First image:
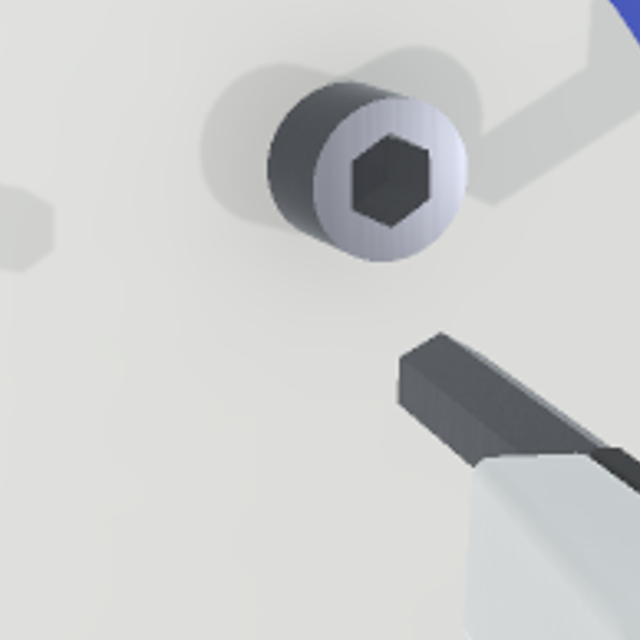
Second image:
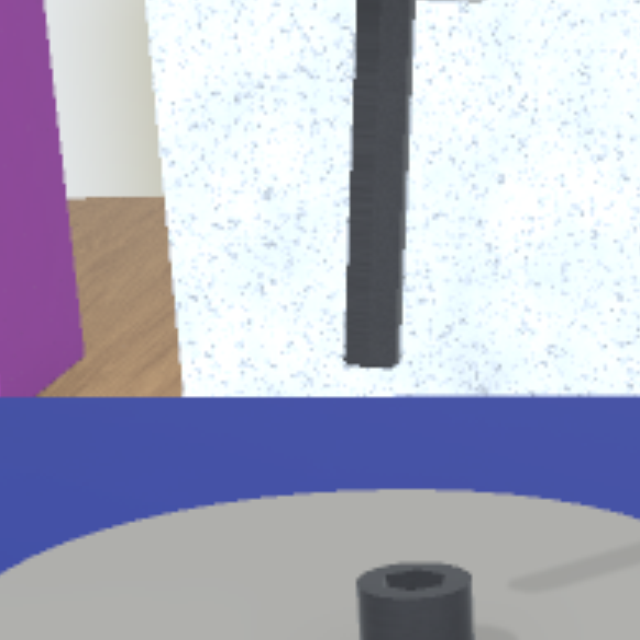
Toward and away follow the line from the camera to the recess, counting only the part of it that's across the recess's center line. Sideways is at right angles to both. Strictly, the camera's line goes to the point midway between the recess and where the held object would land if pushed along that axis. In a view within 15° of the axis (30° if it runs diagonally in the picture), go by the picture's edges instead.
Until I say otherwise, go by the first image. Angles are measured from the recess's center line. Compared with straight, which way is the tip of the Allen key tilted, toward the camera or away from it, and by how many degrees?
Away from the camera, 7.8°

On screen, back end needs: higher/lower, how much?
Higher, 3.6°

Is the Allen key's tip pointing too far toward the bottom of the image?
No

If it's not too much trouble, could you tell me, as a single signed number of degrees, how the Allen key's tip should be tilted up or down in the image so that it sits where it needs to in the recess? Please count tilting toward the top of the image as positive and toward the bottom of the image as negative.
-3.6°

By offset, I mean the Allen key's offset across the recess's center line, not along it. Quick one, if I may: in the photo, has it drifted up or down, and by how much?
Down, 11.6 mm

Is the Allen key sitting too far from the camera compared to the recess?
No

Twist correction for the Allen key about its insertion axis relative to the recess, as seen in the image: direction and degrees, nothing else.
counterclockwise 4.2°
